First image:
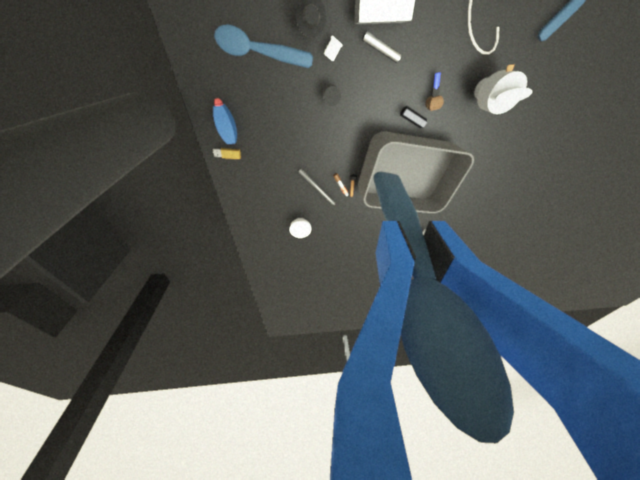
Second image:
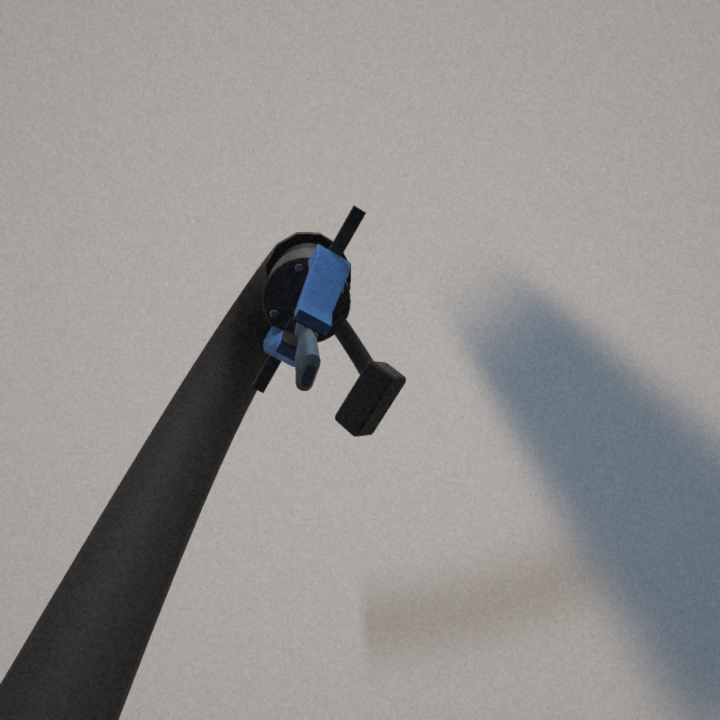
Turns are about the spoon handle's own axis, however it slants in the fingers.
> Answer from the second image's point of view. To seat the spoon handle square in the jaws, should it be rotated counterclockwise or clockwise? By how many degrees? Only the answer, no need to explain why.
Clockwise, 10°

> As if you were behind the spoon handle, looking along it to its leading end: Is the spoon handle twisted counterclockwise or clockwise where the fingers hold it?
Clockwise

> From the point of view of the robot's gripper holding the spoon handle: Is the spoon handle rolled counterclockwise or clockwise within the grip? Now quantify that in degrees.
Clockwise, 10°

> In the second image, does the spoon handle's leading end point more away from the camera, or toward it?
Toward
